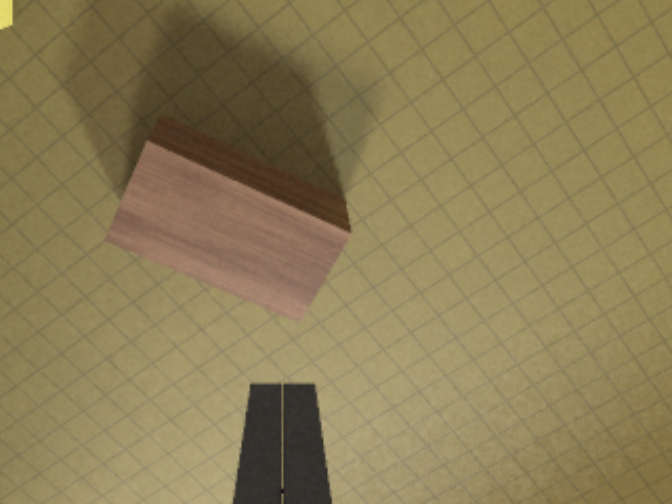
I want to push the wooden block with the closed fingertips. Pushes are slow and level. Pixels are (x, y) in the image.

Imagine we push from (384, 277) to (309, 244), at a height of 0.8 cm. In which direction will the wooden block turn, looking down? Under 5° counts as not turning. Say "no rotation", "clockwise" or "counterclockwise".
no rotation
